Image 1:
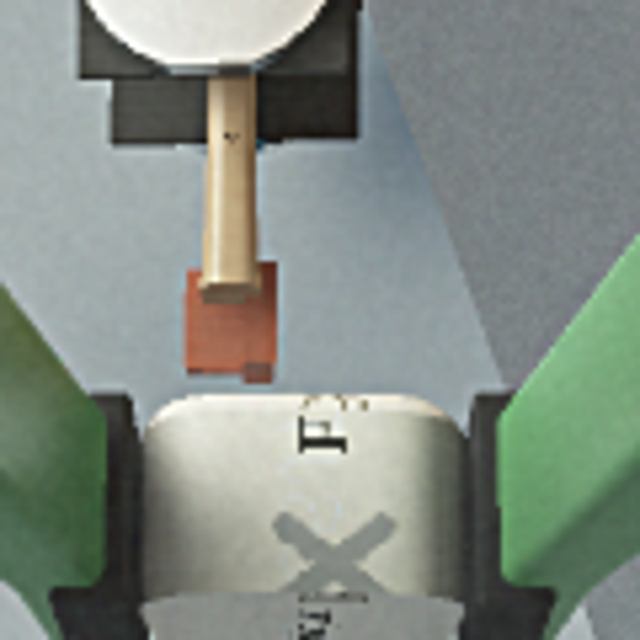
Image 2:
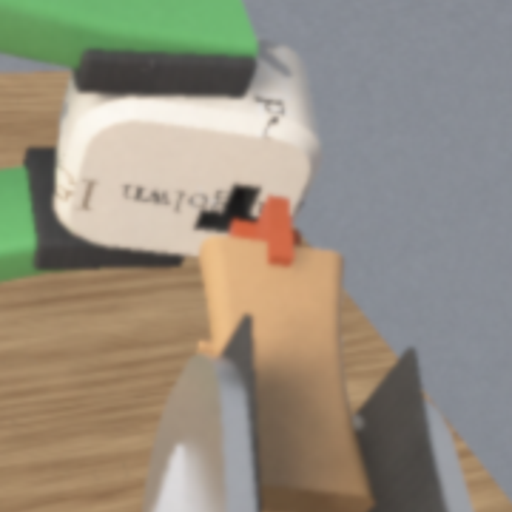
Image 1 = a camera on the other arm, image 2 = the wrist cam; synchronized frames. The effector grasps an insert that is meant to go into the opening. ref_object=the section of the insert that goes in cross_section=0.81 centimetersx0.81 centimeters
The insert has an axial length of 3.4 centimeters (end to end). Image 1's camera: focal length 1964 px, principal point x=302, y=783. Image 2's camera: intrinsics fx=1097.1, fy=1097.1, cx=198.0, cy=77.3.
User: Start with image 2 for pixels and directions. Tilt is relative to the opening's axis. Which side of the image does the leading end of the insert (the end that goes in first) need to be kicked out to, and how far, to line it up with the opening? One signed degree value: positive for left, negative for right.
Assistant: 3°
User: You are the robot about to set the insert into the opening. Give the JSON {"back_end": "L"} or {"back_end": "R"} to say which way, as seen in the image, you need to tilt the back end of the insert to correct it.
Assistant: {"back_end": "R"}
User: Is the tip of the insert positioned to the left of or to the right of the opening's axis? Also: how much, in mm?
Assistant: Right, 3.6 mm
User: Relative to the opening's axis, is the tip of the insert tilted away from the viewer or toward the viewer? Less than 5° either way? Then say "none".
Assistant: none
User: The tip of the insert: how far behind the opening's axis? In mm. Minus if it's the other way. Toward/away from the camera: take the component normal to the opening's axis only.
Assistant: -7.3
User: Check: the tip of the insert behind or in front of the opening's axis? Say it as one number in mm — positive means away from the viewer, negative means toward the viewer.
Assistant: -7.3
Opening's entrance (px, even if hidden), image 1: x=321, y=459
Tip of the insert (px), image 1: x=230, y=372
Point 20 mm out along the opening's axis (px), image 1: x=321, y=239
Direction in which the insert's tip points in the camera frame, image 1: [0.00, 1.00, -0.03]
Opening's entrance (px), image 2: x=237, y=210
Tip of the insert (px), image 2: x=269, y=218
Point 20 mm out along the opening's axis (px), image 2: x=252, y=346
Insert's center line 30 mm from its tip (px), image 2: x=284, y=461
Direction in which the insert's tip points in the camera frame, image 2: [0.00, -0.66, 0.75]
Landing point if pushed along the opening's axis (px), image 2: x=262, y=166
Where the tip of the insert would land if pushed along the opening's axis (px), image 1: x=230, y=461
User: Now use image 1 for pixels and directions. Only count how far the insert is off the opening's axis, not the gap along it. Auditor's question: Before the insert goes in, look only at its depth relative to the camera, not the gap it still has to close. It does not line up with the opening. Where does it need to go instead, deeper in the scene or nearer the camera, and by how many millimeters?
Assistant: Nearer the camera, 0.9 mm
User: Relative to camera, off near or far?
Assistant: Far
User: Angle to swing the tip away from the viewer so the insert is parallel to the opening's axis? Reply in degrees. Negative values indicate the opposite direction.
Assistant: -3
